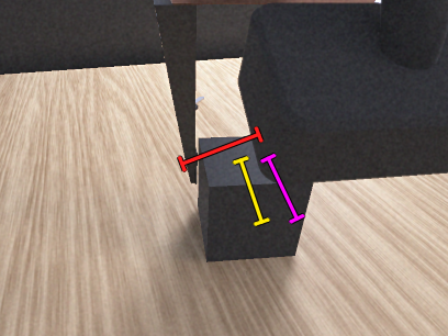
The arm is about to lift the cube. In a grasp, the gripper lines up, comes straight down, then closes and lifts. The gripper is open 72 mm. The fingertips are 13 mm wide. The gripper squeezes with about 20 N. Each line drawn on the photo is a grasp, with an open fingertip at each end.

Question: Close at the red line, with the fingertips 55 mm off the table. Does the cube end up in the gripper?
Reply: No
